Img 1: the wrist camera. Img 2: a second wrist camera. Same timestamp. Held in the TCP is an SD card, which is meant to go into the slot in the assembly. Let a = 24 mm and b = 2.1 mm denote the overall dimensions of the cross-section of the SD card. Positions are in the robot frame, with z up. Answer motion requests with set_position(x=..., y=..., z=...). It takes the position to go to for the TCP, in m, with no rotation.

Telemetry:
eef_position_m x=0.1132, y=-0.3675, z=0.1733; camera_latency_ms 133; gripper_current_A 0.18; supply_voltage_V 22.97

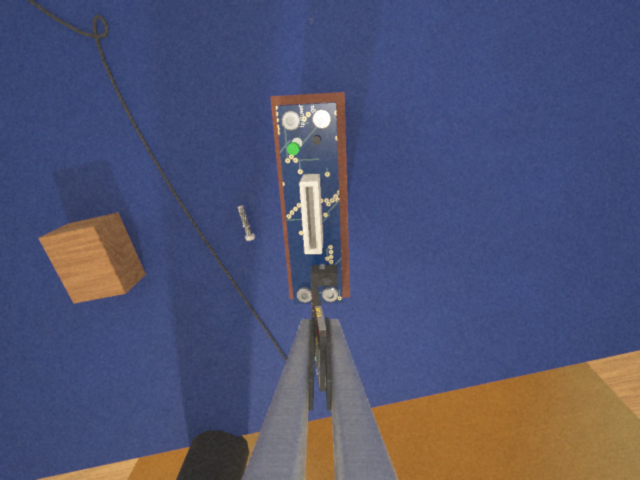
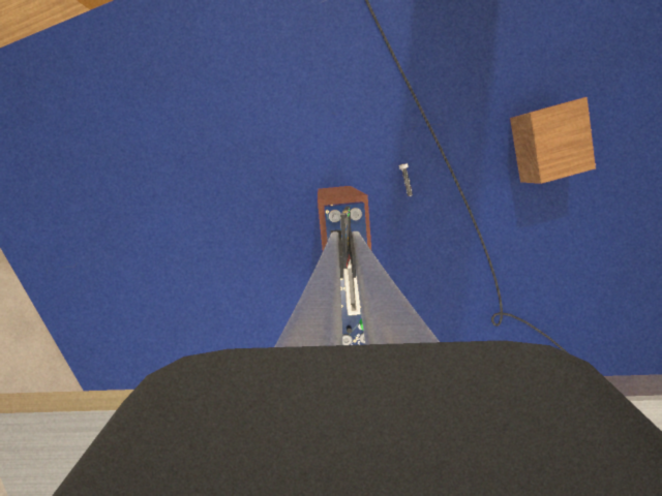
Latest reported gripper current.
0.18 A
